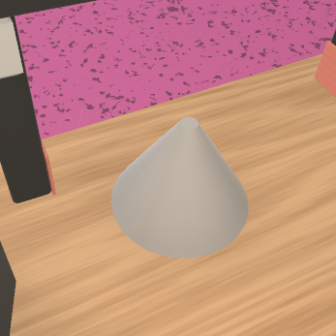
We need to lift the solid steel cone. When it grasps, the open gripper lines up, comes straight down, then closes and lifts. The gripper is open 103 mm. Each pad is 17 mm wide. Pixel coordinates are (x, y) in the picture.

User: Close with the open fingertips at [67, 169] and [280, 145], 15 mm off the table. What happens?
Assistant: It slips out of the fingers as they lift.
